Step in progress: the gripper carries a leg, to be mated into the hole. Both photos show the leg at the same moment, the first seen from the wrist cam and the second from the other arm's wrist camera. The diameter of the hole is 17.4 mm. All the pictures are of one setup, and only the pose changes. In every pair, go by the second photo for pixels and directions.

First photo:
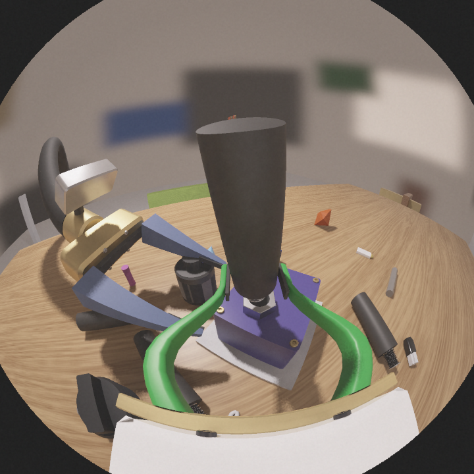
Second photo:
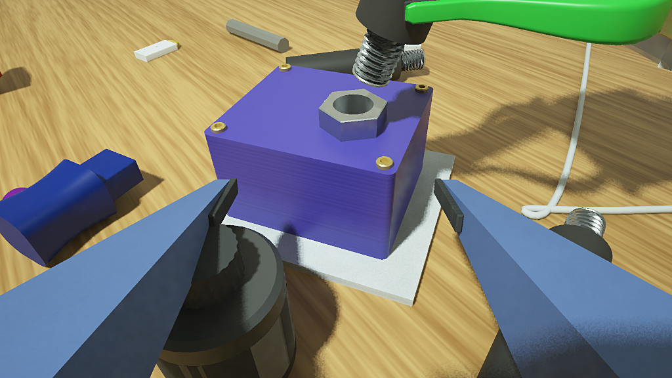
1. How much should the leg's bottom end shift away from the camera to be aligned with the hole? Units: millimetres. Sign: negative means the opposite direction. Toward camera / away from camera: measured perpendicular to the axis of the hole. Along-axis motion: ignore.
+2.8
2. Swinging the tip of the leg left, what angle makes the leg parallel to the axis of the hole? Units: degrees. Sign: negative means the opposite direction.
-18.5
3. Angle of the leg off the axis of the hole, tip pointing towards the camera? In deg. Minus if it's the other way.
-2.6
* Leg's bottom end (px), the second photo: (370, 76)
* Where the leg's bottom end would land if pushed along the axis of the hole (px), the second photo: (369, 107)
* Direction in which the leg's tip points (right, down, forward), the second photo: [-0.29, 0.68, 0.67]
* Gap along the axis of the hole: 13.8 mm

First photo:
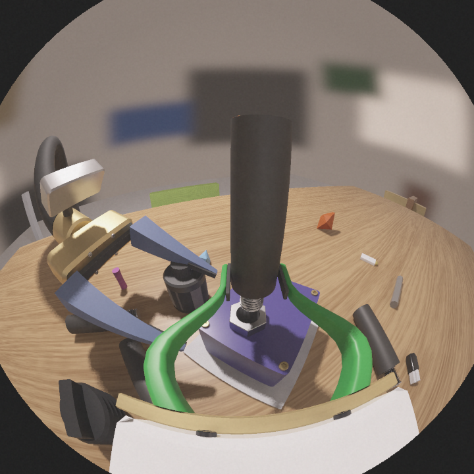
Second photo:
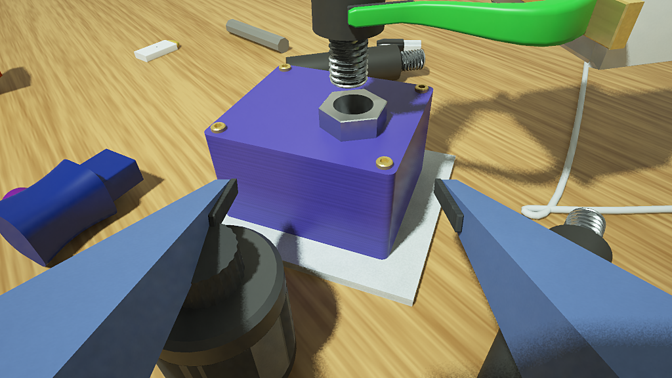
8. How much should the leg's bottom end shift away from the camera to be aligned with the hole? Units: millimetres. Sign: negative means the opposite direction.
-1.5
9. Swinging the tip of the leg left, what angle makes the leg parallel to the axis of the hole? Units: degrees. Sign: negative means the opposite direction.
0.0
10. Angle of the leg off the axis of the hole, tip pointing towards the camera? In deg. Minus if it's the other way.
0.0
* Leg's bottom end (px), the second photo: (348, 80)
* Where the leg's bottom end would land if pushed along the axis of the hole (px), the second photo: (348, 102)
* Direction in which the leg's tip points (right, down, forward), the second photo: [0.02, 0.76, 0.65]
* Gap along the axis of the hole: 10.2 mm

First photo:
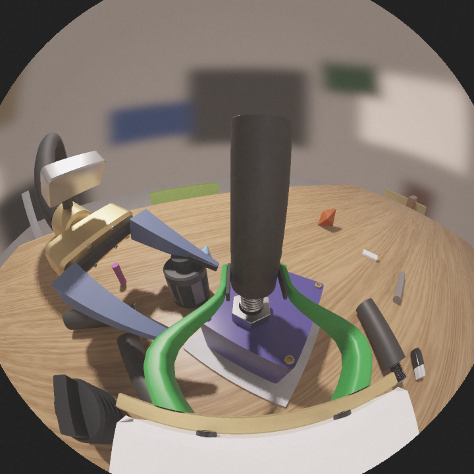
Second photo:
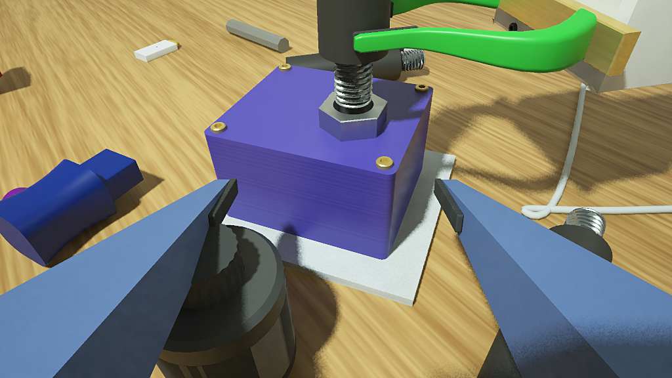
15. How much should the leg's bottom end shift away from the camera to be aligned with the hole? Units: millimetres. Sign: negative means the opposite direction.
0.0
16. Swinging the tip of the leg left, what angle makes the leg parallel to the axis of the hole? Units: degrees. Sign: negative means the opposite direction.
0.0
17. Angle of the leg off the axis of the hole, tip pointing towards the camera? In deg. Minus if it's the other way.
0.0
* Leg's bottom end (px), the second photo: (353, 99)
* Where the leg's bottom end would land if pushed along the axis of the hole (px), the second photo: (353, 104)
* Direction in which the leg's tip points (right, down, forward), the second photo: [0.02, 0.76, 0.65]
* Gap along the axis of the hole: 2.0 mm

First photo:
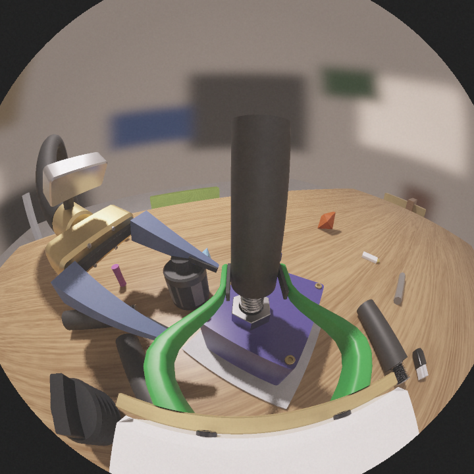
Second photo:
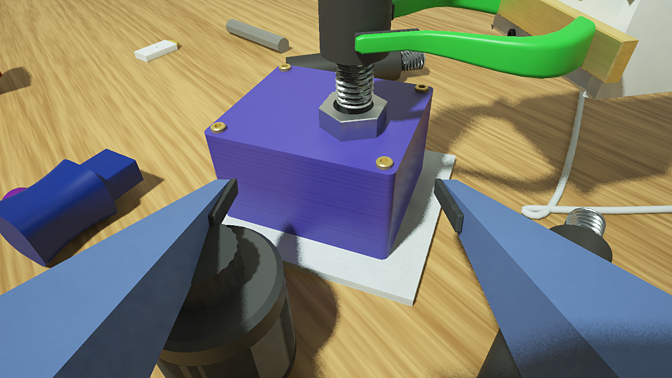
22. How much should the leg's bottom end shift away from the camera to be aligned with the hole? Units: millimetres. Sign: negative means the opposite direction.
-0.1
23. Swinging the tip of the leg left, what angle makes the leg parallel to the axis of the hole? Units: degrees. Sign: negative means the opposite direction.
0.0
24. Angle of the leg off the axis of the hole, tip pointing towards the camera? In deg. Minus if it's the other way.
+0.1
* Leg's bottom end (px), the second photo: (354, 100)
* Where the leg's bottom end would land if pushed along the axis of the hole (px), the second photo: (354, 103)
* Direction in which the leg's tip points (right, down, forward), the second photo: [0.03, 0.76, 0.65]
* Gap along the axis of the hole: 1.7 mm
